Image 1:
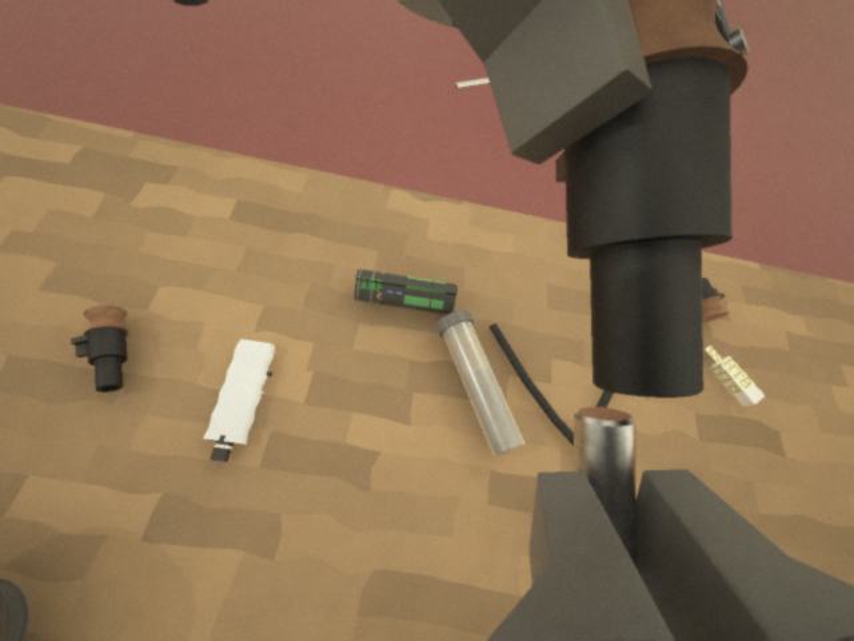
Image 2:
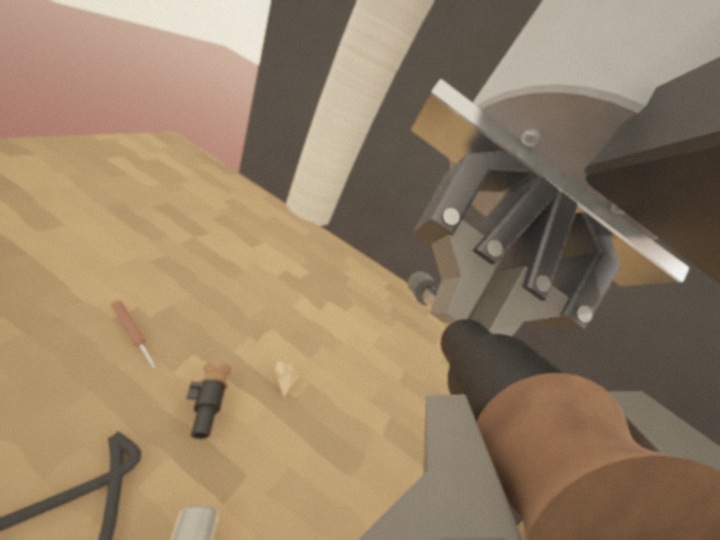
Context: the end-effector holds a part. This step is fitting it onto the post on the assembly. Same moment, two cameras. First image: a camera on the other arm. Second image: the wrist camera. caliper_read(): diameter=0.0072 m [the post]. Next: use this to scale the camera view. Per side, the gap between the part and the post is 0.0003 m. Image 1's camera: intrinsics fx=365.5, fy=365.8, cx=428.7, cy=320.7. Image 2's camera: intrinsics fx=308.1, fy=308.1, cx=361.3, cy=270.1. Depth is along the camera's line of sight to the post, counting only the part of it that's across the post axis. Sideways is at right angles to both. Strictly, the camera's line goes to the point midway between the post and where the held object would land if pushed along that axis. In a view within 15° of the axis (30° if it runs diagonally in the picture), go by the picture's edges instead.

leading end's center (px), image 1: [644, 387]
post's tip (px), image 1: [603, 413]
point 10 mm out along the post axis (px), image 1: [603, 335]
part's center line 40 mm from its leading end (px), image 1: [638, 66]
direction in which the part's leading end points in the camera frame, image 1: [0.03, 1.00, 0.03]
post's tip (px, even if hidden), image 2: [476, 348]
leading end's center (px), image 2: [464, 341]
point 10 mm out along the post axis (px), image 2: [491, 366]
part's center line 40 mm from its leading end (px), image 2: [572, 475]
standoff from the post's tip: 3.3 mm
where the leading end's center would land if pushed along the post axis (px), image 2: [460, 337]
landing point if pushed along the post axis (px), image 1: [644, 413]
